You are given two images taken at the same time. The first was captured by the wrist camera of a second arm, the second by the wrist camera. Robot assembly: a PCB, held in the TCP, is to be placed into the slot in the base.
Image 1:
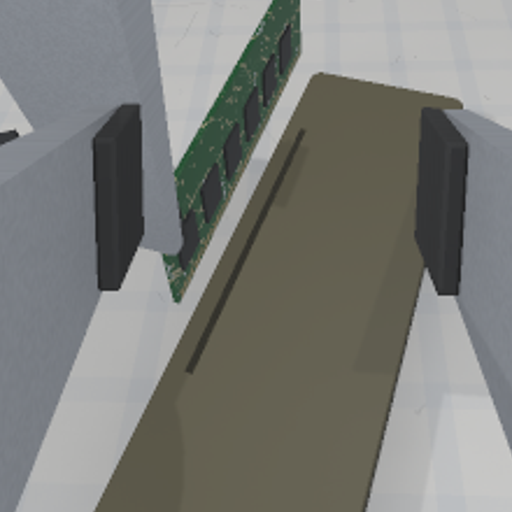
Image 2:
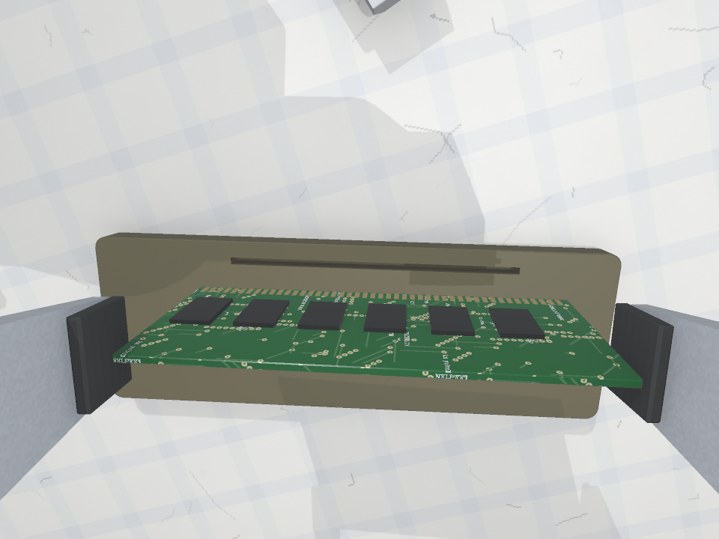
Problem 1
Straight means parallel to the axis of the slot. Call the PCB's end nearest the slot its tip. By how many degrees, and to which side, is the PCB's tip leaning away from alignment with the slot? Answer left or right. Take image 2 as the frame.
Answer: 2 degrees, right
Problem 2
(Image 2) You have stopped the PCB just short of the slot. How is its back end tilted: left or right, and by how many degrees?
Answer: Left, 2°
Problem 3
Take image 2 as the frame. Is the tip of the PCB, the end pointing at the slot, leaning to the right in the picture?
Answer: Yes
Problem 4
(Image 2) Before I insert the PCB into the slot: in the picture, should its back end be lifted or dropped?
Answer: Lifted
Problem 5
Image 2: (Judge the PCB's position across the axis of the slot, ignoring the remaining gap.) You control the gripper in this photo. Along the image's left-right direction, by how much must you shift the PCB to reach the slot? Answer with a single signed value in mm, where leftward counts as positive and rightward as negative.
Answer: +2.1 mm
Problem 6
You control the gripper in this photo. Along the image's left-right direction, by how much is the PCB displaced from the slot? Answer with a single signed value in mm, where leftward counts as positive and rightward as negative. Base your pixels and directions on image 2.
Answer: -2.1 mm
